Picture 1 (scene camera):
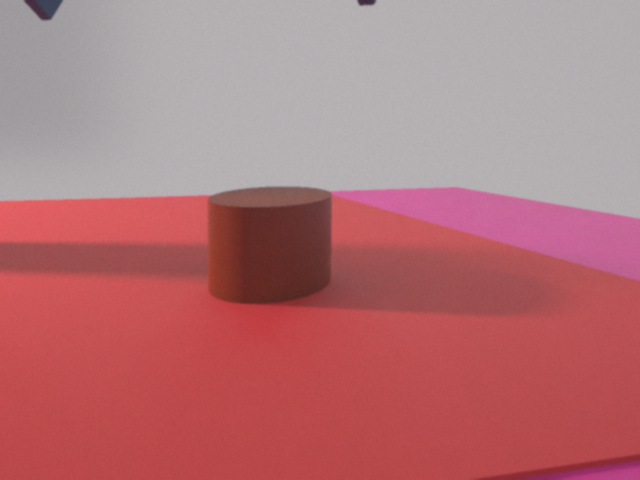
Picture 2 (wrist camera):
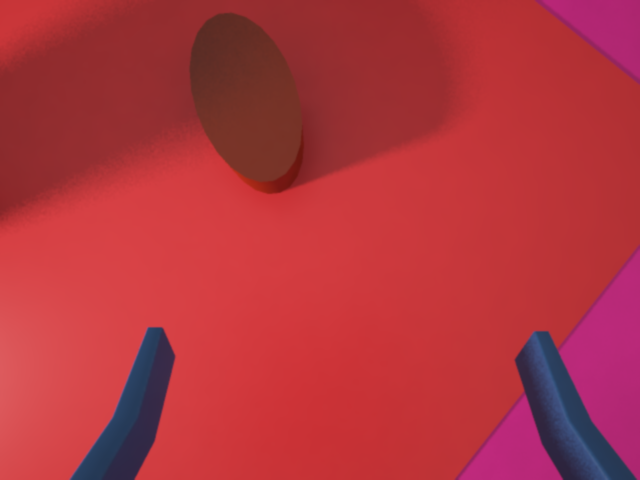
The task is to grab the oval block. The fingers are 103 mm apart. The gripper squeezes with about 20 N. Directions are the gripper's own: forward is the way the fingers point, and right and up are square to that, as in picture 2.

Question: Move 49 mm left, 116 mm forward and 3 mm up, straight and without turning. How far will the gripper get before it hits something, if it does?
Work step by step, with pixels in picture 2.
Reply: Path of the gripper's tip: (347, 344) to (232, 116)
Height above the table: 102 mm to 29 mm
Nothing is in the way.
Answer: All the way
